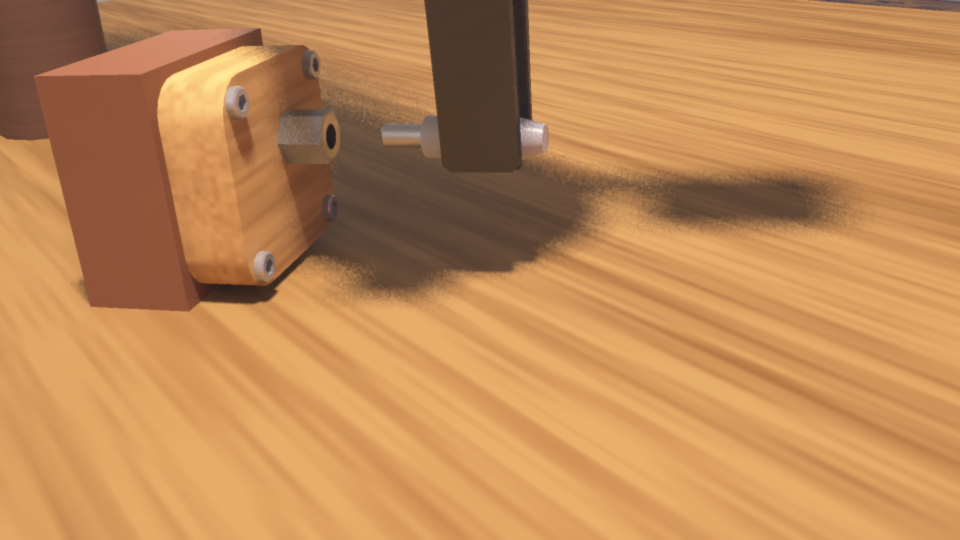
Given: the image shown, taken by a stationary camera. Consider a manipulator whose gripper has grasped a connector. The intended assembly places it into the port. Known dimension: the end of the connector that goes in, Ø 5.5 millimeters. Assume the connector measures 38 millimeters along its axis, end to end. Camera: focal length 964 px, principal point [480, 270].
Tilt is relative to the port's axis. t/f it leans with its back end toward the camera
true
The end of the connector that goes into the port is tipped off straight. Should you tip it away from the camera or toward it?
toward
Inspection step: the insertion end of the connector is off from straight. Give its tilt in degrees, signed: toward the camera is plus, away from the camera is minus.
-4°
